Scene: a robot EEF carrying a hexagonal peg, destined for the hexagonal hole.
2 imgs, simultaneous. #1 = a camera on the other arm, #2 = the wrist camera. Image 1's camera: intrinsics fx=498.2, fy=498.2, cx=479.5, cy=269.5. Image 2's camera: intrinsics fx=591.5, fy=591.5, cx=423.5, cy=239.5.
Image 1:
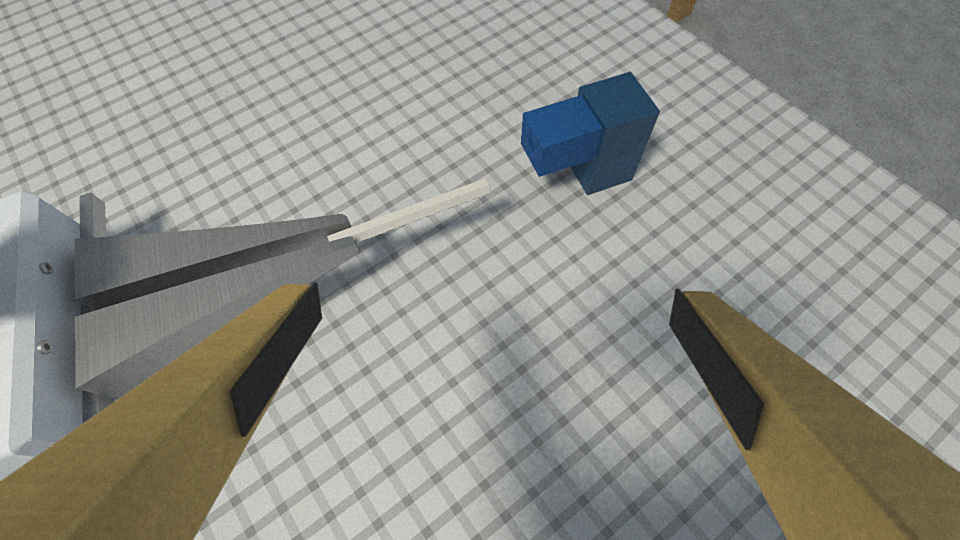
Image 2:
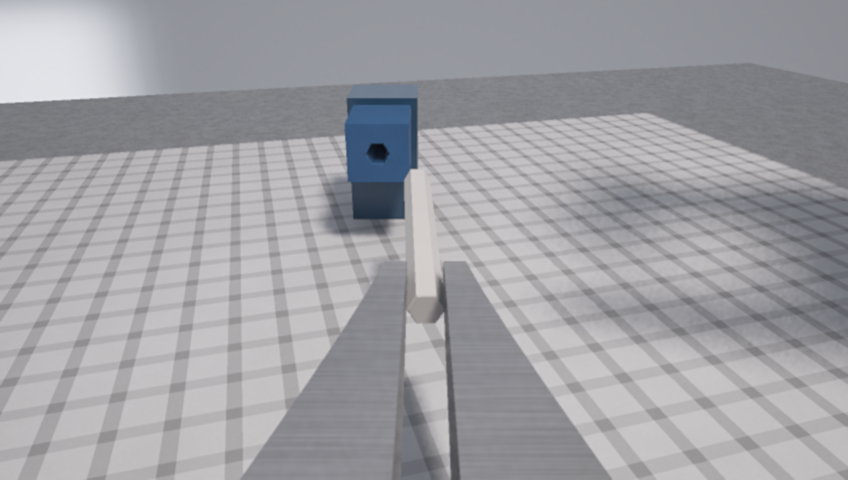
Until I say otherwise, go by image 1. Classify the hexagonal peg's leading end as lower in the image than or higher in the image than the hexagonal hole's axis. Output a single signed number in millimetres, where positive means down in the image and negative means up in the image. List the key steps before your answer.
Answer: Tip at (488,185), hexagonal hole at (530,145)
Gap along the axis ≈ 27.4 mm
Pushed straight in, it lands at (543,167)
Its miss has a component of 24.8 px down in the image
Scale that way ≈ 2.17 px/mm
Offset = 24.8 / 2.17 = 11.4 mm
Final answer: 11.4

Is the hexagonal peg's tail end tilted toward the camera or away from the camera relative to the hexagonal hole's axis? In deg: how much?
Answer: toward, 1°

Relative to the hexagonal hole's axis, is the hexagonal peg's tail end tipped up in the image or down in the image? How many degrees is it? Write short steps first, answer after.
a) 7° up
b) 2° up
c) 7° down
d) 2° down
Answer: Tip at (488,185)
50 mm back along its center line: (384,224)
If it were straight, that would be at (382,220)
The difference has a component of 4.1 px down in the image
At about 2.29 px/mm, that's 4.1 / 2.29 = 1.8 mm
Its tail end leans asin(1.8 / 50) = 2° that way, so its tip points up in the image
Final answer: d

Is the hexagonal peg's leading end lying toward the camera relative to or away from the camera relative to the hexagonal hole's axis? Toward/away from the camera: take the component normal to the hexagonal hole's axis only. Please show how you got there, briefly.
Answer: Image 1: tip at (488,185), hexagonal hole at (530,145)
Image 2: tip at (417,179), hexagonal hole at (377,153)
Let g be the gap along the axis, d the offset away from image 1's camera, and s the offset downward in image 1
s ≈ 11.5 mm
In image 1 it looks 23.3 mm out along the axis: 0.95 g + 0.31 d - 0.01 s = 23.3
In image 2 it looks 4.8 mm out along the axis: 0.31 g + 0.89 d + 0.35 s = 4.8
Solving: g = 27.5 mm, d = -8.7 mm
Final answer: toward
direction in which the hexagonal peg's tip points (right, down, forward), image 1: [0.92, -0.36, 0.14]
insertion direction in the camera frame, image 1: [0.93, -0.33, 0.14]
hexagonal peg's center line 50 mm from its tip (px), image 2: (422,253)
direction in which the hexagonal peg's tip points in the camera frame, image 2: [-0.04, -0.44, 0.90]
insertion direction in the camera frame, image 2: [0.00, -0.43, 0.90]
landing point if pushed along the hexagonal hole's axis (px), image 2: (417,153)
